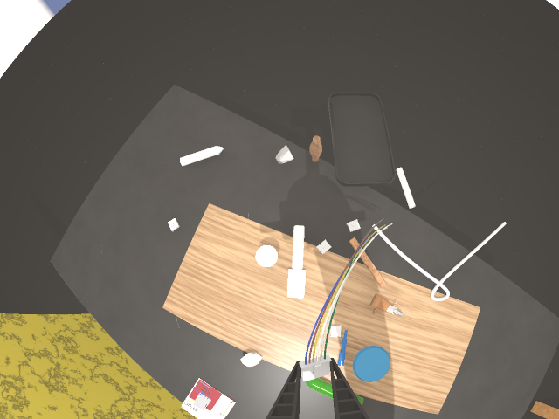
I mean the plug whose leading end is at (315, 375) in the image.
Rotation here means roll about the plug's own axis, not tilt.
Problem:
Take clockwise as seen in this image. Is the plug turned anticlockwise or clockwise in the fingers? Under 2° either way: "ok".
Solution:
anticlockwise
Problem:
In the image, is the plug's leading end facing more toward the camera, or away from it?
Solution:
away
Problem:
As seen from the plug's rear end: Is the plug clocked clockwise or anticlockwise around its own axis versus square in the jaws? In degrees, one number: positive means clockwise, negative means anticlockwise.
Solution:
-16
